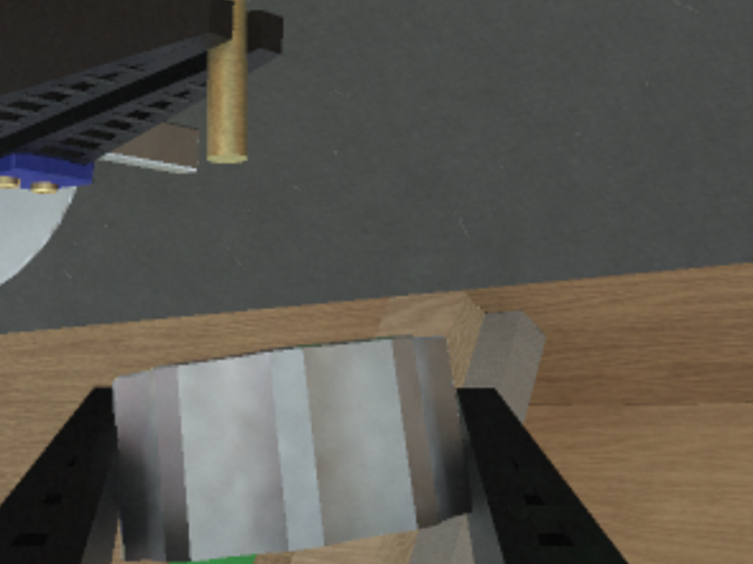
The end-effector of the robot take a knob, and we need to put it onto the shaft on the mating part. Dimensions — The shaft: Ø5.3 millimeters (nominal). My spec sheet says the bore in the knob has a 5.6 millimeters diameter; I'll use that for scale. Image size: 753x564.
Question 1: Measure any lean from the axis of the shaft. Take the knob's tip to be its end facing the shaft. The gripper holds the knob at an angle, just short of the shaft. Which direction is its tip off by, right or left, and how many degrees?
Left, 5 degrees

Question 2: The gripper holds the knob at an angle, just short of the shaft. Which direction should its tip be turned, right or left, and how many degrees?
Right, 5 degrees

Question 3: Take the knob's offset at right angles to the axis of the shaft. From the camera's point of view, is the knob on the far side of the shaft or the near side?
The near side

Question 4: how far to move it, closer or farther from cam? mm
farther, 24 mm

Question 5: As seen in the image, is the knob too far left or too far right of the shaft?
Too far right
